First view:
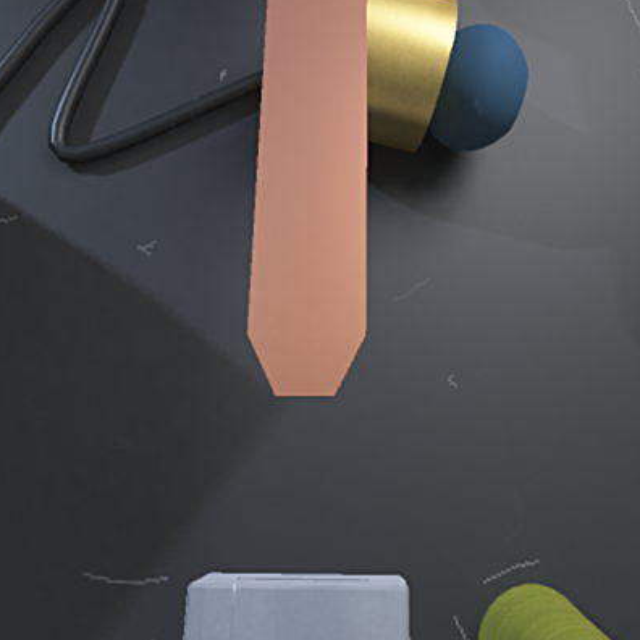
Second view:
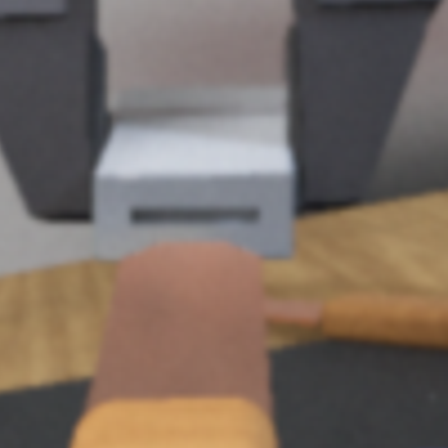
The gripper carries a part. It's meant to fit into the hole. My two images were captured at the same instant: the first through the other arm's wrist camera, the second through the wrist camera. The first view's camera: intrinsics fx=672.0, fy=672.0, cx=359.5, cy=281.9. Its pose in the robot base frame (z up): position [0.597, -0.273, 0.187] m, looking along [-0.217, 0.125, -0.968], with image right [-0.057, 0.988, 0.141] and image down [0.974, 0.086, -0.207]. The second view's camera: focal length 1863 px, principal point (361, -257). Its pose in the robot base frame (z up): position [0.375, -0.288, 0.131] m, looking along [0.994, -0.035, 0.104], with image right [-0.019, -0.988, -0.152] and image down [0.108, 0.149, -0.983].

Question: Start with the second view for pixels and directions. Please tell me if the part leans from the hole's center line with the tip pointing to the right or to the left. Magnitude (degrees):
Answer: 0.3° left
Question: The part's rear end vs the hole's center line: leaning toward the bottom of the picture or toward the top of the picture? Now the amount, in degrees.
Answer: 0.3° down
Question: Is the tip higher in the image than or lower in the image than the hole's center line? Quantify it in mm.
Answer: 1.8 mm higher
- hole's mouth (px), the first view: (302, 579)
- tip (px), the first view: (304, 396)
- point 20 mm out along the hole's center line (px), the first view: (307, 410)
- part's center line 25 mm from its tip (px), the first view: (310, 215)
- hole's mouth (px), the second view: (194, 217)
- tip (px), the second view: (192, 245)
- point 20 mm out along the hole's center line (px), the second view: (190, 257)
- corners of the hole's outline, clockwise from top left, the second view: (129, 209), (259, 207), (259, 225), (129, 227)
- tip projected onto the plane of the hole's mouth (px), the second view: (196, 203)
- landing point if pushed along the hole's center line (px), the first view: (298, 581)
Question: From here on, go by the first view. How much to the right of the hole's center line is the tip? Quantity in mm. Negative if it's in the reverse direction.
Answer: -0.4
